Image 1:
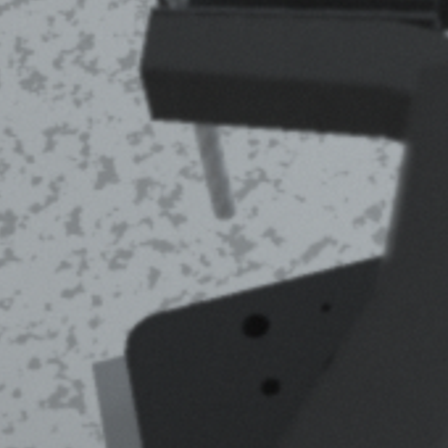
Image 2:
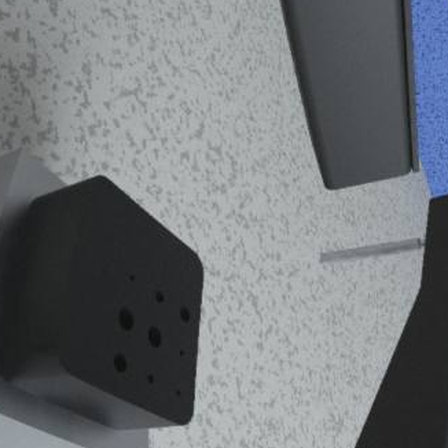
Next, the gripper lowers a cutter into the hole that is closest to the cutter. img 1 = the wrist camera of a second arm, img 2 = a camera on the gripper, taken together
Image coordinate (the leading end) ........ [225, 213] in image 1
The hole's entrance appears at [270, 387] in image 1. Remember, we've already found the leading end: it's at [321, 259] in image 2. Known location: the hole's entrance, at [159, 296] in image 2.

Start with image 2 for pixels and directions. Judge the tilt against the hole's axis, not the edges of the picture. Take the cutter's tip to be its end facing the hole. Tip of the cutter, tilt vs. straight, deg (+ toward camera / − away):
5°
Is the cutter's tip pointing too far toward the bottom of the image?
No
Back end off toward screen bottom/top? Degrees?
Toward screen bottom, 4°
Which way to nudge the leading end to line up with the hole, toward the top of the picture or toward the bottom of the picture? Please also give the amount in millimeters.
0.2 mm down
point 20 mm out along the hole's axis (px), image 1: [253, 324]
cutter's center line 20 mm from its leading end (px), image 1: [202, 114]
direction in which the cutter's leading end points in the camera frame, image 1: [0.02, 0.69, 0.73]
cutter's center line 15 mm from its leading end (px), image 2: [380, 250]
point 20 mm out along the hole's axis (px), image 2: [217, 284]
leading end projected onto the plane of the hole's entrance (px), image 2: [158, 296]
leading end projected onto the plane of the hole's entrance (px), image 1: [272, 389]
